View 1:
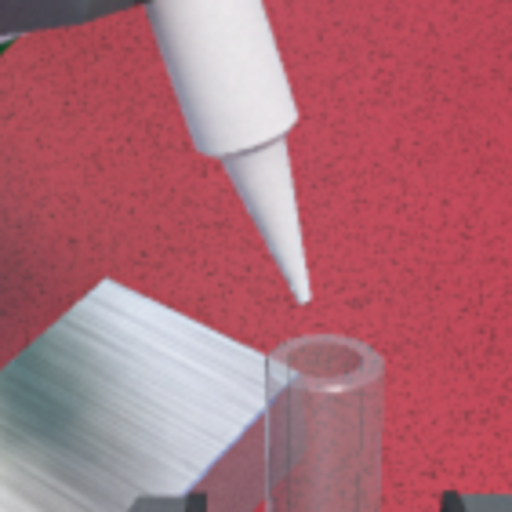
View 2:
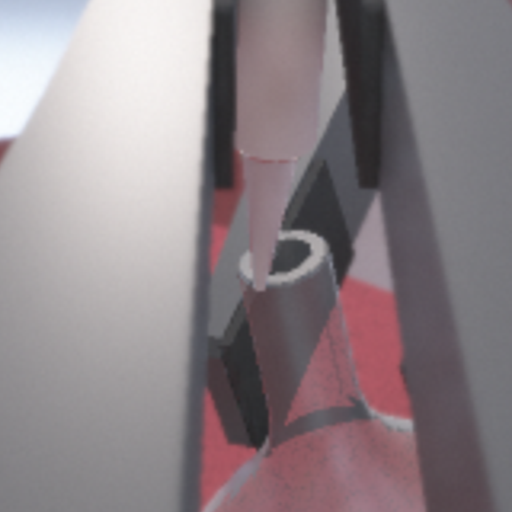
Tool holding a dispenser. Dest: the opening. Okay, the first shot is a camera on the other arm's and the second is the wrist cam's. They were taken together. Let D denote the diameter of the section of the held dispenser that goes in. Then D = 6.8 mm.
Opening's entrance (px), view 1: x=324, y=359
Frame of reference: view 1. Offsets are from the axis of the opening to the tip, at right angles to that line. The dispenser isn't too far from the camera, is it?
Yes, it is.
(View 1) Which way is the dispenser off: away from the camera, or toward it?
away
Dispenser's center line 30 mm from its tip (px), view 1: x=208, y=19
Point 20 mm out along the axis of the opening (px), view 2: x=248, y=99
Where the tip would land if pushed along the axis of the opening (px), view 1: x=304, y=318
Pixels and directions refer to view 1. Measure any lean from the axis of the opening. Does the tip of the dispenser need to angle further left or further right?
Further left
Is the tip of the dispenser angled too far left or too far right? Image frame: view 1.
Too far right
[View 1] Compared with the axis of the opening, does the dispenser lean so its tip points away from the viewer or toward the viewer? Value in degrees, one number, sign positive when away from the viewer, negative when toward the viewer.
3
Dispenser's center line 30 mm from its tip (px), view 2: x=278, y=41
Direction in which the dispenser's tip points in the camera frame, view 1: [0.30, 0.85, 0.44]
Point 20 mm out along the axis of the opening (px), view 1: x=326, y=160
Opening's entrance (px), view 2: x=282, y=256
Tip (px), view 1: x=304, y=299
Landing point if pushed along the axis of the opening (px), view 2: x=263, y=305
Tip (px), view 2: x=259, y=287
